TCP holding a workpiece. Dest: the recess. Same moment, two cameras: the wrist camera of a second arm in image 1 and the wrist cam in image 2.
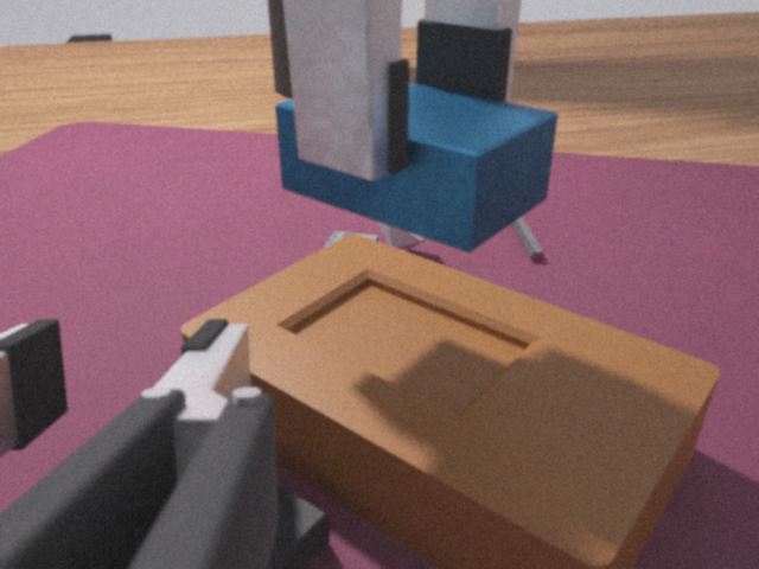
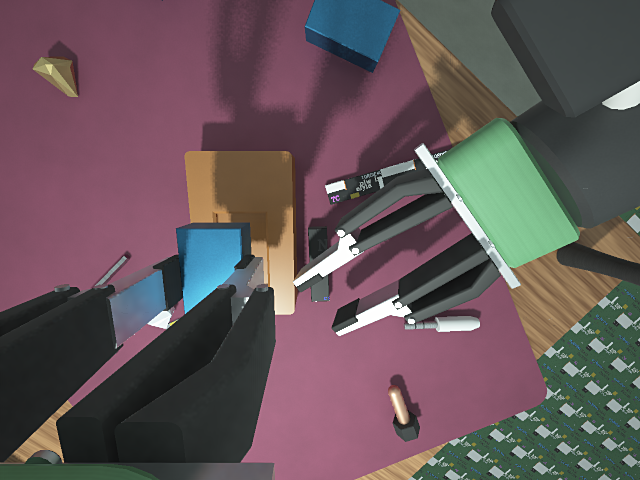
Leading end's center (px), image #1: [411, 195]
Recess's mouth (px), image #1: [406, 331]
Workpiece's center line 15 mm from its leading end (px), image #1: [412, 138]
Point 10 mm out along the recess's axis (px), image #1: [407, 301]
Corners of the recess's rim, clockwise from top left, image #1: [285, 324], [368, 272], [531, 338], [457, 409]
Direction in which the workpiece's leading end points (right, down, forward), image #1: [0.00, 0.86, 0.52]
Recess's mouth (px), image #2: [242, 251]
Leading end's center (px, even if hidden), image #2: [224, 266]
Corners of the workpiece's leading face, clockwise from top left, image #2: [194, 223], [249, 223], [253, 306], [201, 306]
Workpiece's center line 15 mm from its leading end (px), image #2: [216, 273]
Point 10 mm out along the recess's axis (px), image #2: [238, 254]
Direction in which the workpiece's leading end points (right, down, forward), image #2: [0.00, -0.20, 0.98]
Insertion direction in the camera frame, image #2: [0.00, -0.20, 0.98]
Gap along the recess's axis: 41.9 mm
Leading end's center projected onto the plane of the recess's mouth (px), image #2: [242, 250]
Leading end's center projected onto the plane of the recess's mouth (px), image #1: [408, 332]
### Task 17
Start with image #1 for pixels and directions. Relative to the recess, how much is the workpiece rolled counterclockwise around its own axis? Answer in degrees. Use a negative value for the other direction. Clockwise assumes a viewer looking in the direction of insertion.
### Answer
0
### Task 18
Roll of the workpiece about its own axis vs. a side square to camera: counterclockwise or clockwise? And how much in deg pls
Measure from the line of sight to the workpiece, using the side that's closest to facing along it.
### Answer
36° clockwise
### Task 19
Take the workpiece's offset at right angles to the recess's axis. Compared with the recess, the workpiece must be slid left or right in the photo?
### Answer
Left
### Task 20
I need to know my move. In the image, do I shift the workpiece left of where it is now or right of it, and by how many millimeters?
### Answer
Left of it, 0.6 mm
